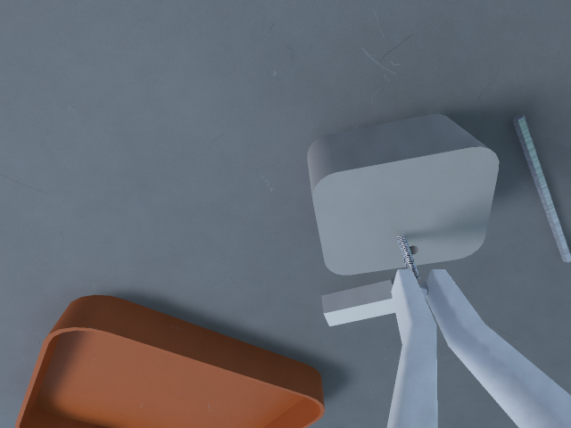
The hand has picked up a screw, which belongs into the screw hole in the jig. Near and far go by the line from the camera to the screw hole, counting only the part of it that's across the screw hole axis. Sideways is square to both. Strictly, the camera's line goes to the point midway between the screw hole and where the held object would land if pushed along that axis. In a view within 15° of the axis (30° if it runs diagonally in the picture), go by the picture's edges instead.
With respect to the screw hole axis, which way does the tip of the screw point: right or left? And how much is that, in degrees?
Right, 5°

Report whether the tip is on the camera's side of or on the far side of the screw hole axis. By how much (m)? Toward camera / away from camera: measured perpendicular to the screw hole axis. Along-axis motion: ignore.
Camera's side, 0.008 m

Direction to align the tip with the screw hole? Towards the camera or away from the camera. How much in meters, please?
Away, 0.008 m
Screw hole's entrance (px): [412, 250]
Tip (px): [401, 237]
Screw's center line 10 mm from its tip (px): [408, 260]
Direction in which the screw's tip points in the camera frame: [0.07, -0.61, 0.79]
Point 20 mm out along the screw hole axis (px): [435, 297]

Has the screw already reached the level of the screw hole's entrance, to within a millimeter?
Yes
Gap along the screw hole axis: 0.000 m
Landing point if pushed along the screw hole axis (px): [401, 237]
